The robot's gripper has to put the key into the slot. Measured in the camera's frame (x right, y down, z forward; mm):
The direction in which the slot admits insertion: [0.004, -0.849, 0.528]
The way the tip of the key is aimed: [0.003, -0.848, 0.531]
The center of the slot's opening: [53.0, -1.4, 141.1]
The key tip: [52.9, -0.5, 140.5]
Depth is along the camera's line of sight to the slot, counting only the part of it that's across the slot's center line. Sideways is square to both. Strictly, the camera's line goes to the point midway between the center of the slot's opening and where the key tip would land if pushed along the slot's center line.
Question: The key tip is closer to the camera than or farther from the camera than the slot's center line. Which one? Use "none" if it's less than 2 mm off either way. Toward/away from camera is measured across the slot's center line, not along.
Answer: none
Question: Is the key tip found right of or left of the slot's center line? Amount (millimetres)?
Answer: 0 mm
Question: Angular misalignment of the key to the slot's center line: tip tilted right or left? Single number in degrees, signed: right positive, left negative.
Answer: 0
